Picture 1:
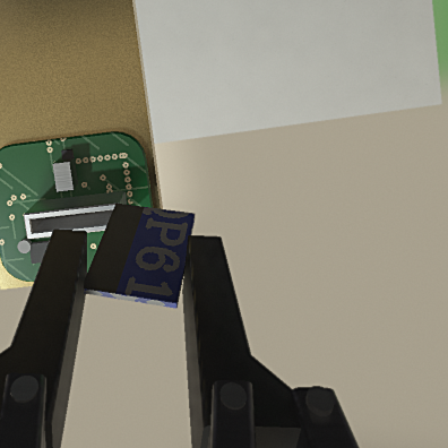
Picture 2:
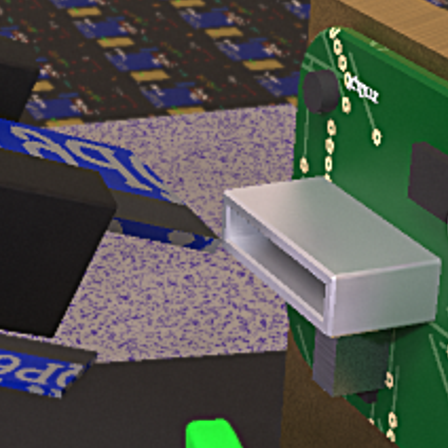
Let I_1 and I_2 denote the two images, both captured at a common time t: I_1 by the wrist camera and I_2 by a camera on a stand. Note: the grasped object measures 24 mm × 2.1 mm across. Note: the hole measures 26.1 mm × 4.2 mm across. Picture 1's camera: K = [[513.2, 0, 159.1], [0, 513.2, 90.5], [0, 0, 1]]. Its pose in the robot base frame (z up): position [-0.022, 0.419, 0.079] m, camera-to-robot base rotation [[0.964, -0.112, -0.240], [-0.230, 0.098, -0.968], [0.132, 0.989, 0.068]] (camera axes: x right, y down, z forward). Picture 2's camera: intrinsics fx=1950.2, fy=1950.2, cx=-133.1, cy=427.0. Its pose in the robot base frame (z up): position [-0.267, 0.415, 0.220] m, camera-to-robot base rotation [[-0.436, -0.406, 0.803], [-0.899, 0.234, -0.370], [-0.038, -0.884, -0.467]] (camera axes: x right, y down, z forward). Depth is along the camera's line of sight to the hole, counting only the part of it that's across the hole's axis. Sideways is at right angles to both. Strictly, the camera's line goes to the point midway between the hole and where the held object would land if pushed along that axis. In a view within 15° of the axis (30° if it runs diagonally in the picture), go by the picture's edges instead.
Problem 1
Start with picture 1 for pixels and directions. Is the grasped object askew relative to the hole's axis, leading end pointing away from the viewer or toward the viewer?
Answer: toward

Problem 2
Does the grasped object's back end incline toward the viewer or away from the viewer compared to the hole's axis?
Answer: away

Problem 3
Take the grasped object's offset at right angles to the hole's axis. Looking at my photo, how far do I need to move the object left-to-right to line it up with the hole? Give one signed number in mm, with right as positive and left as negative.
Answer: -21.2 mm

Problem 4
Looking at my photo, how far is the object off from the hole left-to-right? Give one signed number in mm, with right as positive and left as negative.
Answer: +21.2 mm

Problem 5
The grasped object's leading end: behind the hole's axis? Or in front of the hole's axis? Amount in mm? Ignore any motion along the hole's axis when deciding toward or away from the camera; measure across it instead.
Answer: in front, 14.5 mm

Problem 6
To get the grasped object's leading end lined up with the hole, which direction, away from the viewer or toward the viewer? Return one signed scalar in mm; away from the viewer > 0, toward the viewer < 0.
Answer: 14.5

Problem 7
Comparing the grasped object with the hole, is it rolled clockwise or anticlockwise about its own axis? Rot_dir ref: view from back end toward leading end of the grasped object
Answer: clockwise

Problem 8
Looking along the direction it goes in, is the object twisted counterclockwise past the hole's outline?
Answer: No.
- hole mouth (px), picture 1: [72, 221]
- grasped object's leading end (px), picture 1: [155, 210]
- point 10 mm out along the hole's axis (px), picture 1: [65, 233]
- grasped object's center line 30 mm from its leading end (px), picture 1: [130, 291]
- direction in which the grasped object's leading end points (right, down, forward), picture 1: [0.20, -0.47, 0.86]
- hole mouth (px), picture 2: [272, 261]
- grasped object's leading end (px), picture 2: [172, 200]
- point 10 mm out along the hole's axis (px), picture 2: [196, 272]
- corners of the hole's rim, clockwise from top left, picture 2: [227, 208], [324, 285], [321, 318], [226, 238]
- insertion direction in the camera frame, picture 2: [0.96, -0.16, 0.22]
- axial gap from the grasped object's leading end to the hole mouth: 2.0 mm
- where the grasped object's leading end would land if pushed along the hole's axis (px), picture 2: [186, 198]
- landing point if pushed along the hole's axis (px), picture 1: [155, 208]
